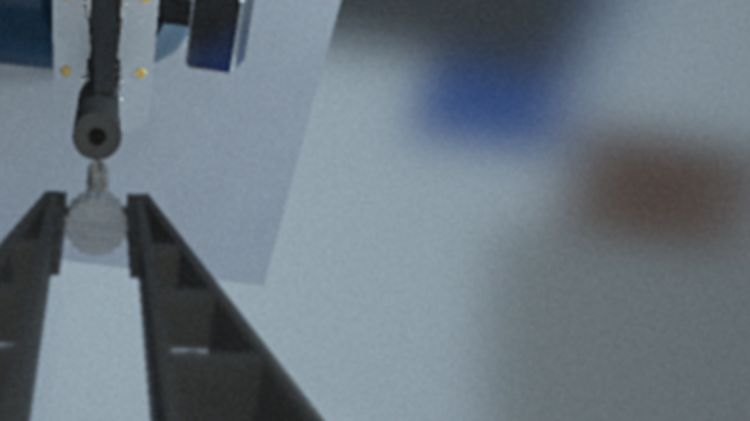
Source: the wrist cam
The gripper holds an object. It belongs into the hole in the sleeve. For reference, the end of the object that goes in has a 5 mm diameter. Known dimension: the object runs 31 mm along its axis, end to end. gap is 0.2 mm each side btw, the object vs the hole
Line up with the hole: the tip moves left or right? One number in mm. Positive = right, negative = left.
-0.5
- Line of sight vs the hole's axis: 17.6 degrees
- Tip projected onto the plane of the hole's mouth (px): (98, 132)
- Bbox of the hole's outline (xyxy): [87, 127, 106, 146]
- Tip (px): (97, 169)
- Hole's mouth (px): (96, 136)
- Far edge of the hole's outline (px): (96, 146)
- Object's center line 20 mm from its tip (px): (96, 204)
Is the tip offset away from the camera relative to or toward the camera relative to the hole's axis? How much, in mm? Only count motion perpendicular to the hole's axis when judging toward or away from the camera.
1.4 mm toward
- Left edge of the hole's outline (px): (87, 136)
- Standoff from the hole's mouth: 29.5 mm
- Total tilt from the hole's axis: 0.0 degrees
